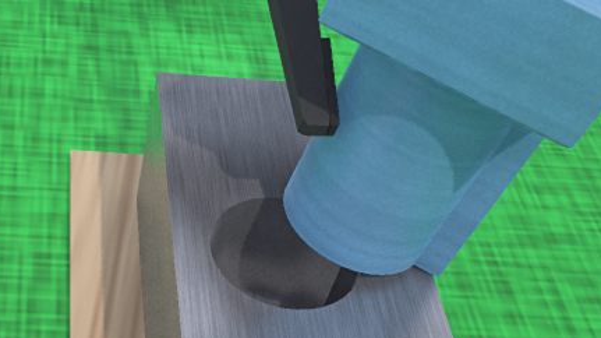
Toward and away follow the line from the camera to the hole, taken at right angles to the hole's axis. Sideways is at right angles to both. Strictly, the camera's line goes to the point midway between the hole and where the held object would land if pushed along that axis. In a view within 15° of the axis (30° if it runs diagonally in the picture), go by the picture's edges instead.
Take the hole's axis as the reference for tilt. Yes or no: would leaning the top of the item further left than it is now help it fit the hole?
yes
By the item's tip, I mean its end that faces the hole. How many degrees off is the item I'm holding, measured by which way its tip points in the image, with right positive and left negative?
-7°
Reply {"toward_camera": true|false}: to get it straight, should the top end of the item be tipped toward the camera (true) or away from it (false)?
{"toward_camera": true}
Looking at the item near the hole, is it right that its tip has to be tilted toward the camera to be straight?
No
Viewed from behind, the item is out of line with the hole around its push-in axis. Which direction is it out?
Clockwise
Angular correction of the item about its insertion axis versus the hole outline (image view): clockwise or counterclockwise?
counterclockwise
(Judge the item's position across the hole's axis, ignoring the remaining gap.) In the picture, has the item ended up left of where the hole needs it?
No
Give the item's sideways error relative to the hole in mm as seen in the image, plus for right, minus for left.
+12 mm
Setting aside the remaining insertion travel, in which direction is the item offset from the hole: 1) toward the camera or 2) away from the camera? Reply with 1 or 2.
2
